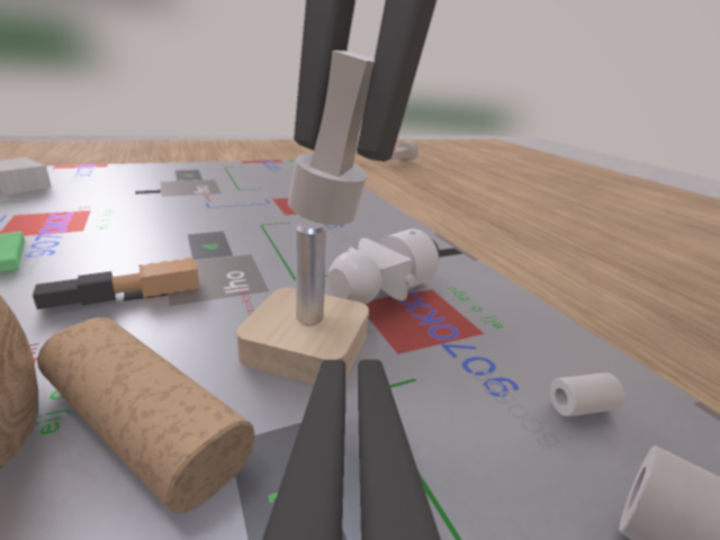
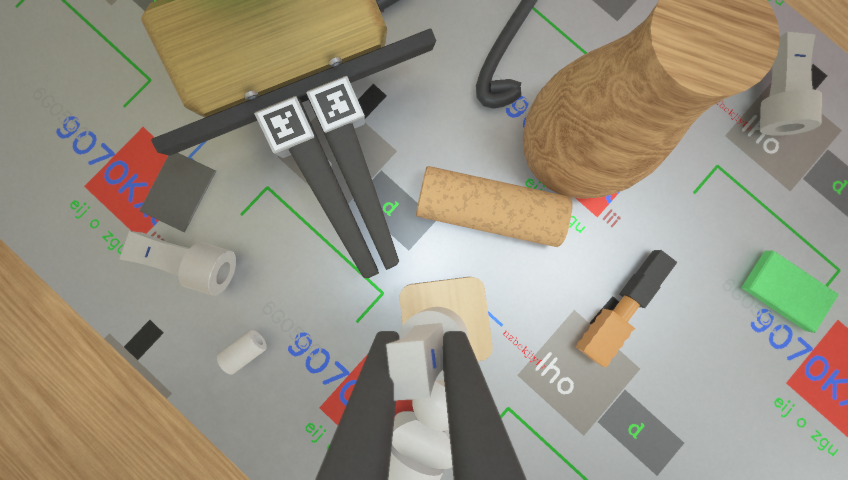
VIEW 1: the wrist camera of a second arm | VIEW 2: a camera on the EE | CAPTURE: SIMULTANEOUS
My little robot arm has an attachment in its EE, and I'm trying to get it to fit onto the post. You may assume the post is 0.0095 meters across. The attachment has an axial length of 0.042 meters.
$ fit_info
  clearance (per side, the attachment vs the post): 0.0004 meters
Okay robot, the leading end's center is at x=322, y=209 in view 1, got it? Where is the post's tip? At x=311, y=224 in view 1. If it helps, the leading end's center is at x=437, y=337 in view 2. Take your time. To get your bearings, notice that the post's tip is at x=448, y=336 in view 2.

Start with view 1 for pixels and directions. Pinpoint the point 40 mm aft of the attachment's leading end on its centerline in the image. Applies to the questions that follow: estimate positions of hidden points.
x=355, y=66

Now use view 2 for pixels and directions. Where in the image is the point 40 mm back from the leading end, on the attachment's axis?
x=410, y=368

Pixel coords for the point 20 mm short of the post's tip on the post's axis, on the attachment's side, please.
x=452, y=347

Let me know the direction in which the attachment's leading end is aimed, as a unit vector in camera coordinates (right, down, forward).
[0.19, 0.06, 0.98]

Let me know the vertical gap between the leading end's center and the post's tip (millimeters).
6 mm

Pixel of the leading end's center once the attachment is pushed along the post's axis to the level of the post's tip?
x=437, y=334

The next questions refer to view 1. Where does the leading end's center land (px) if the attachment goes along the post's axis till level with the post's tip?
x=321, y=227

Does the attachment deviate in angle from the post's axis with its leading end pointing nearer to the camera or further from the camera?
Further

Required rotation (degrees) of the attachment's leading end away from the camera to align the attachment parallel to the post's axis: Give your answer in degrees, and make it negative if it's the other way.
-5

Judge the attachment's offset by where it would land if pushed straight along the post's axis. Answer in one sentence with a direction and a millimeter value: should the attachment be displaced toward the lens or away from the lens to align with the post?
It should be displaced 2 mm away from the lens.

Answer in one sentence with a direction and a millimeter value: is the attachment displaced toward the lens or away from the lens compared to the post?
It is displaced 2 mm toward the lens.

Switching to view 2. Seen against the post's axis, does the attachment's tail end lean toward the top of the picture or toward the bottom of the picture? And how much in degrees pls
0°
